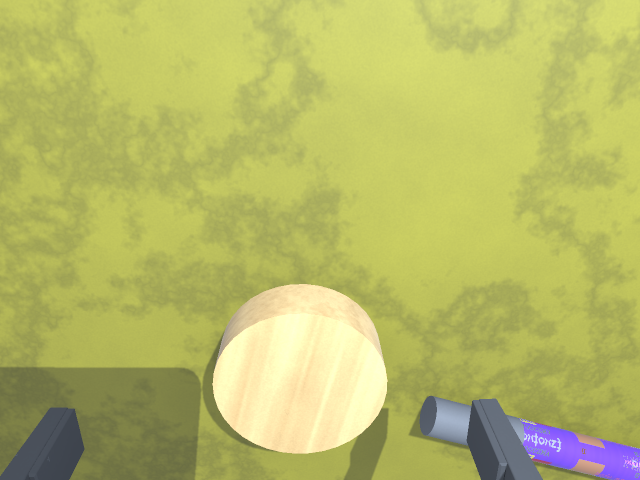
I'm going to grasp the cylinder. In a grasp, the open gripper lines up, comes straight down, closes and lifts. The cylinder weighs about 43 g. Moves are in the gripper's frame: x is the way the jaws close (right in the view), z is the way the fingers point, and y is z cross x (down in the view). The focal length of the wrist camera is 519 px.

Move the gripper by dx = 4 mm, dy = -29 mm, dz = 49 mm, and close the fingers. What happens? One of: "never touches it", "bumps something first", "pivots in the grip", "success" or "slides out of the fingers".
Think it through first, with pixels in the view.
Open fingertips: [133, 259] and [448, 254]
Their height above the table: 13 mm
Way in: clear.
Between the pads: nothing. They close 11 mm to the side of it.
Answer: never touches it
